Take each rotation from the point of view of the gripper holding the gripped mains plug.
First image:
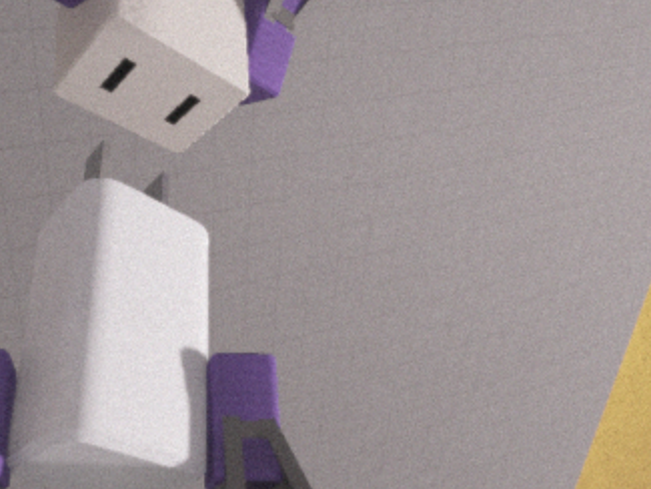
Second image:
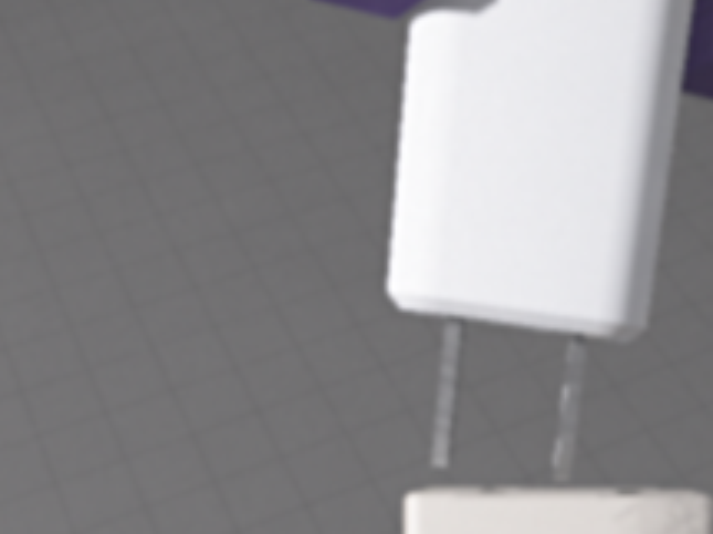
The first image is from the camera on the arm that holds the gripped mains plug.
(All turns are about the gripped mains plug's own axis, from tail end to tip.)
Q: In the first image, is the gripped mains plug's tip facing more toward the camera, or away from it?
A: Away
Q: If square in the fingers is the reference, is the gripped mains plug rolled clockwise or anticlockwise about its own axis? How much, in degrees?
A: 32° clockwise
